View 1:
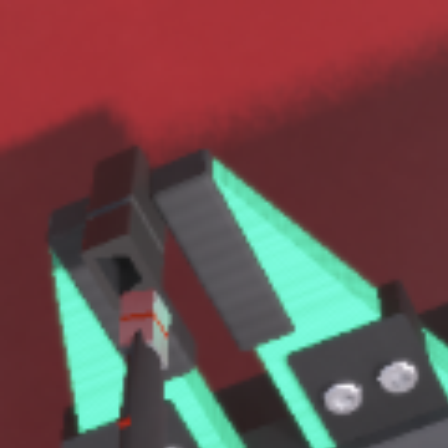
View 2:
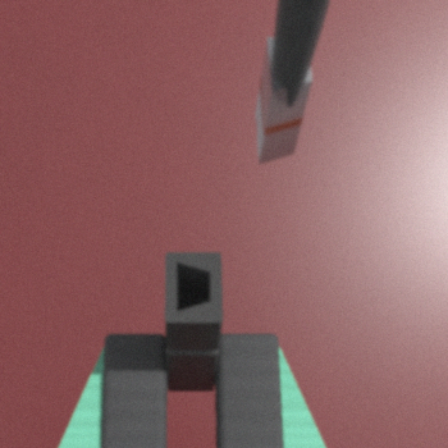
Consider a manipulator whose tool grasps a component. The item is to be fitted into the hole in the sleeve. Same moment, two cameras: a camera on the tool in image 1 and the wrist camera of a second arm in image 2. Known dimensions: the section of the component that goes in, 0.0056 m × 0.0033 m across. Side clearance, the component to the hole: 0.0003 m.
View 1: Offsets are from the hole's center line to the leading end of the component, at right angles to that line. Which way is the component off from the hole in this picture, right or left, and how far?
Right, 3 mm
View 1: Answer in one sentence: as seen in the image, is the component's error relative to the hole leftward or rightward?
Its error is rightward.
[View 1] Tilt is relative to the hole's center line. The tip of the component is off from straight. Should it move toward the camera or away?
away
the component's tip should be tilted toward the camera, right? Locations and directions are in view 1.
no
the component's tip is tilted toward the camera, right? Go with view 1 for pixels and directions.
yes
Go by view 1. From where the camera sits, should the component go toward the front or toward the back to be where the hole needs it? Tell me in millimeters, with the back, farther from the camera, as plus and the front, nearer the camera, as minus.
+8 mm
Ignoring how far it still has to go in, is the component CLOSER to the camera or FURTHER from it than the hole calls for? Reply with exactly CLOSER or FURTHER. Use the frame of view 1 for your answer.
CLOSER
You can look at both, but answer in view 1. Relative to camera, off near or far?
Near
